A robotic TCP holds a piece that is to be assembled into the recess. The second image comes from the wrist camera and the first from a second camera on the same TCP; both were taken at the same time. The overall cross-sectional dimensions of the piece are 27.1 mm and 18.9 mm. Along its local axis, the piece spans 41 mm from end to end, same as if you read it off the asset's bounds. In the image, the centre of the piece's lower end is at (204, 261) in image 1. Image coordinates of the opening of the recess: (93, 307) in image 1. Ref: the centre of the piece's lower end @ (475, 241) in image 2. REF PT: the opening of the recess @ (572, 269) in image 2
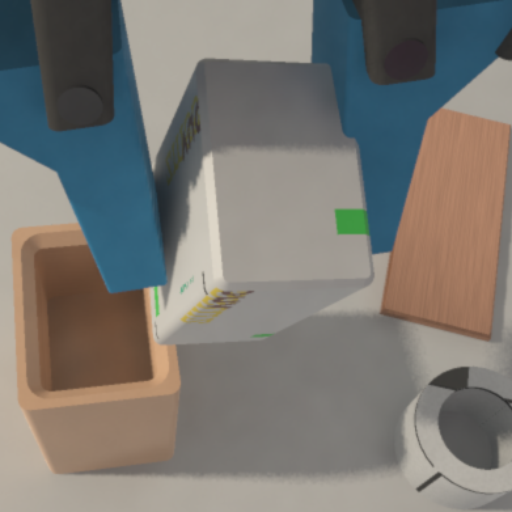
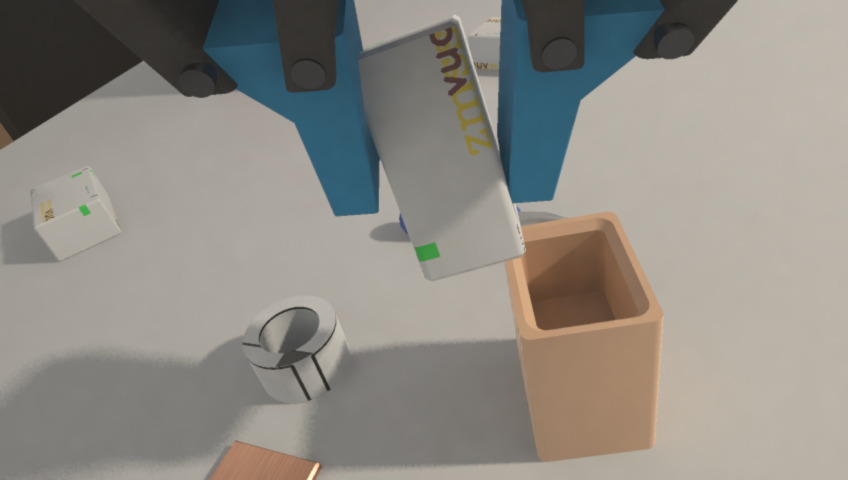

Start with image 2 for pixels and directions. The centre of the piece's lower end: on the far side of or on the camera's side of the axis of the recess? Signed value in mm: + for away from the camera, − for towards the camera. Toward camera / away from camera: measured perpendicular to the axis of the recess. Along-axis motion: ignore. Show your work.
Image 2: lower end at (475, 241), recess at (572, 269)
Image 1: lower end at (204, 261), recess at (93, 307)
Let g be the gap along the axis, d the offset away from image 2's camera, and s the offset to the right in image 2
s ≈ -18.8 mm
In image 2 it looks 6.4 mm out along the axis: 0.74 g + 0.67 d + 0.07 s = 6.4
In image 1 it looks 4.7 mm out along the axis: 0.45 g - 0.89 d + 0.12 s = 4.7
Solving: g = 12.0 mm, d = -1.7 mm
Answer: -1.7
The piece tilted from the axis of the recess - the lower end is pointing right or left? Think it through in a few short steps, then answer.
Lower end at (475, 241)
30 mm back along its center line: (426, 97)
If it were straight, that would be at (449, 105)
The difference has a component of 25.8 px left
At about 5.67 px/mm, that's 25.8 / 5.67 = 4.6 mm
Its rear end leans asin(4.6 / 30) = 9° that way, so its lower end points right
Answer: Right
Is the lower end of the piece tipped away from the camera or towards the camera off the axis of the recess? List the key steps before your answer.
If it were straight, the piece would be seen about 52° from end-on
It's seen about 68° from end-on
Its rear end leans 68 - 52 = 16° away from the camera, so its lower end points towards the camera
Answer: Towards
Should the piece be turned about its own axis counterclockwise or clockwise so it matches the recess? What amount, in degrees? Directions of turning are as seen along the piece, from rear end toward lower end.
Counterclockwise, 1 degree
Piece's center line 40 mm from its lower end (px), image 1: (283, 174)
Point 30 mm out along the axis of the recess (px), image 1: (78, 212)
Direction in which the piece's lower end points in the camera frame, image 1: [-0.25, 0.18, 0.95]
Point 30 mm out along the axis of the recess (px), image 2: (564, 144)
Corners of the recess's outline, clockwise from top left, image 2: (516, 236), (602, 221), (640, 308), (537, 324)
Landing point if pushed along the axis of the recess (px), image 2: (483, 285)
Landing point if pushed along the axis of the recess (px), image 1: (200, 294)
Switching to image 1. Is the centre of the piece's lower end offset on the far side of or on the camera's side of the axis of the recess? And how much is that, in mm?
Far side, 2.3 mm
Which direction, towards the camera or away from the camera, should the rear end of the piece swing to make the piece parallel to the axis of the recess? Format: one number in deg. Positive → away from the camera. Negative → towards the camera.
+15
